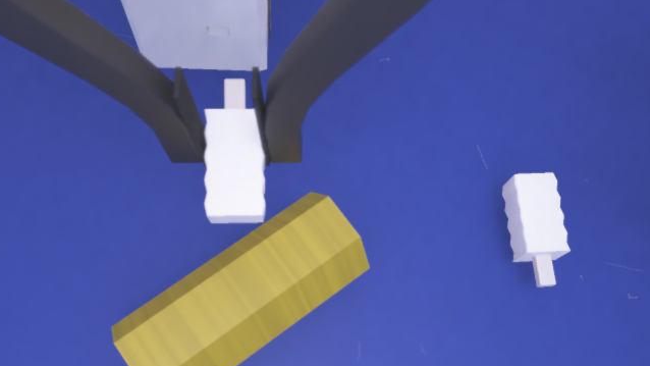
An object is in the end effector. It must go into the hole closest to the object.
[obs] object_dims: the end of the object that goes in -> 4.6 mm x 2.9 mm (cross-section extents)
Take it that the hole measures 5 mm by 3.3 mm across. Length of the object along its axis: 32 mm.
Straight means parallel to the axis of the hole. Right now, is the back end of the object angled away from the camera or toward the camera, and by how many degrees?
Away from the camera, 8 degrees

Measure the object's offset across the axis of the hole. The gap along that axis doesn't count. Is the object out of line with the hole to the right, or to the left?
right

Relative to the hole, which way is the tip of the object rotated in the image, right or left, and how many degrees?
Left, 3 degrees
